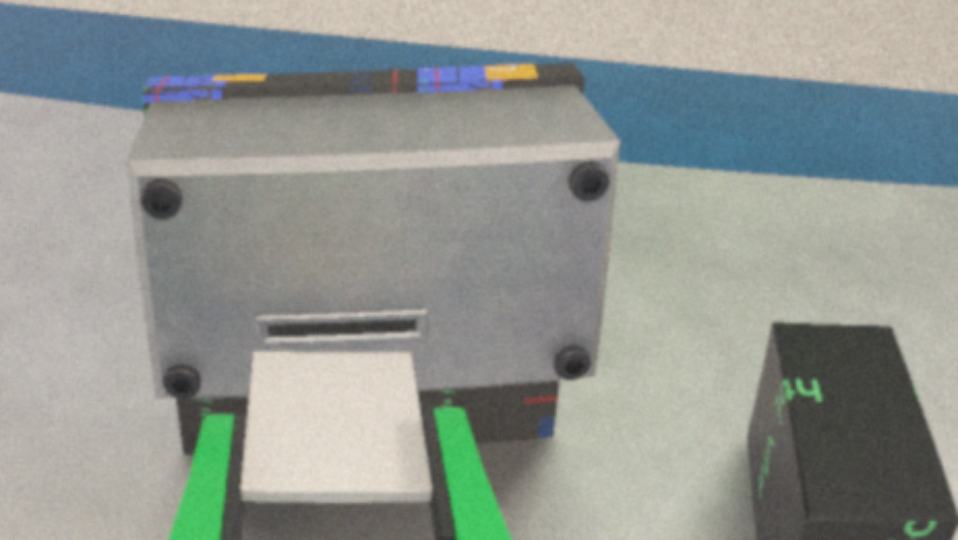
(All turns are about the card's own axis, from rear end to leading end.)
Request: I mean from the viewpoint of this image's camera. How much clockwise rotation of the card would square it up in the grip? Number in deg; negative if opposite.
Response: -2.7
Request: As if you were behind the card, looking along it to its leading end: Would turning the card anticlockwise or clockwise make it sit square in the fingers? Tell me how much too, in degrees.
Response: Anticlockwise, 2.7°
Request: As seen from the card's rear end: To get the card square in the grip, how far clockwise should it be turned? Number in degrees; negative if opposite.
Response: -2.7
